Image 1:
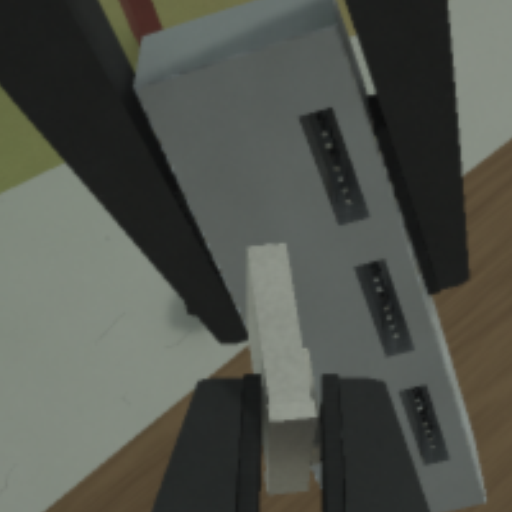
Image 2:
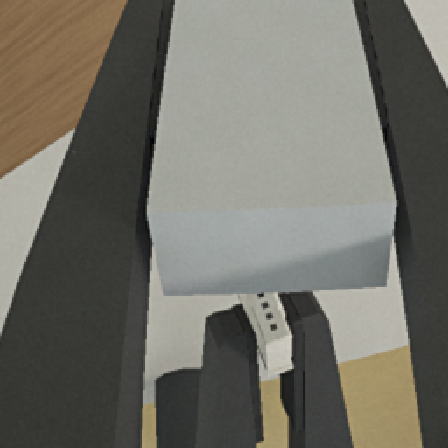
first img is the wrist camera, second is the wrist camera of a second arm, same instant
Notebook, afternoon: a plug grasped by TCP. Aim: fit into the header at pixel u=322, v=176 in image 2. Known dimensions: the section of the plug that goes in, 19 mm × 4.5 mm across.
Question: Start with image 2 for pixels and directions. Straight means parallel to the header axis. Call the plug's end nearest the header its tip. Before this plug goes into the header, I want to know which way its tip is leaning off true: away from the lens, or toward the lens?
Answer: Toward the lens
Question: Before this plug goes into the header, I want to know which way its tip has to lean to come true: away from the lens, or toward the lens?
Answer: Away from the lens
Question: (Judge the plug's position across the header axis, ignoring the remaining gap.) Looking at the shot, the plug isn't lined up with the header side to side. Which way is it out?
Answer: Left
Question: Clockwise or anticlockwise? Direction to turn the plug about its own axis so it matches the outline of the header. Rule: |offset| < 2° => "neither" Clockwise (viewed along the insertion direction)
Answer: Anticlockwise
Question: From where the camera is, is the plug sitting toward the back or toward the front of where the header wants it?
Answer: front
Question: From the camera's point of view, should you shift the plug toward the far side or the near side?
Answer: The far side
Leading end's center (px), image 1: (265, 287)
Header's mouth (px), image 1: (335, 168)
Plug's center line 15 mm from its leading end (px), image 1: (281, 395)
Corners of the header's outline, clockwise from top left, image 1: (298, 116), (332, 106), (370, 217), (338, 226)
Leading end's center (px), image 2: (258, 289)
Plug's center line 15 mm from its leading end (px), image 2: (261, 313)
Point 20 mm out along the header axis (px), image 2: (320, 263)
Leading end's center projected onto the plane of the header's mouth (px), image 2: (252, 186)
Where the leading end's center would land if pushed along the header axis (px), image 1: (262, 179)
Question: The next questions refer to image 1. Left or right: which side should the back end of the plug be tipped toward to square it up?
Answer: Left
